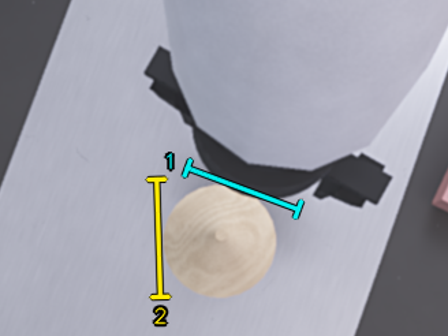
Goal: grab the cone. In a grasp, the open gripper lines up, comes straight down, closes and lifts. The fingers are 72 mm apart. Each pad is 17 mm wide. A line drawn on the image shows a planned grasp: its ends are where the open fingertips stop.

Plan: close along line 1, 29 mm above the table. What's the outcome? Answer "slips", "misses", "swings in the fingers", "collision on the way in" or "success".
misses
